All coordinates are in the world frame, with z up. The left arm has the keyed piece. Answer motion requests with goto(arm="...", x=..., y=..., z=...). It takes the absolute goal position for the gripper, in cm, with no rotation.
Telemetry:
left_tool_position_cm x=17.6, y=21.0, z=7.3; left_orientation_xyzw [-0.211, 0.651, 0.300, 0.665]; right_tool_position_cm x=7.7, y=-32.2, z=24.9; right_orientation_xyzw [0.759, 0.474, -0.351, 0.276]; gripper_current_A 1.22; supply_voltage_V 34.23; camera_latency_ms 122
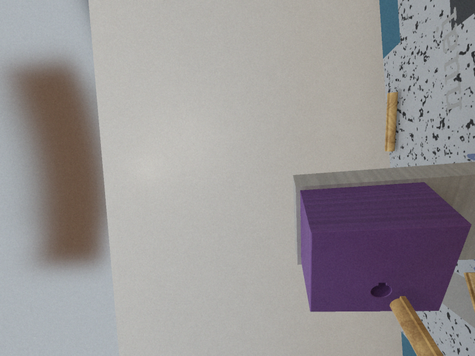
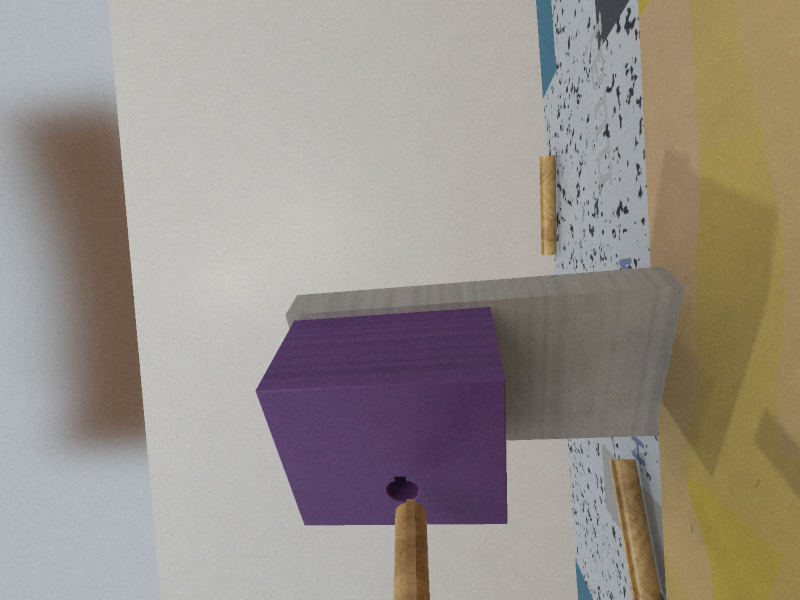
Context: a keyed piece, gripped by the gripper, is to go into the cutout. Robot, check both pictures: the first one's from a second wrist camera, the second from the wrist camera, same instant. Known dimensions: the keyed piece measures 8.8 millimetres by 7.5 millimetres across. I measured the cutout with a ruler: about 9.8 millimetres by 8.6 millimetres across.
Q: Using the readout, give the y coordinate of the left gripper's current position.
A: 21.0 cm
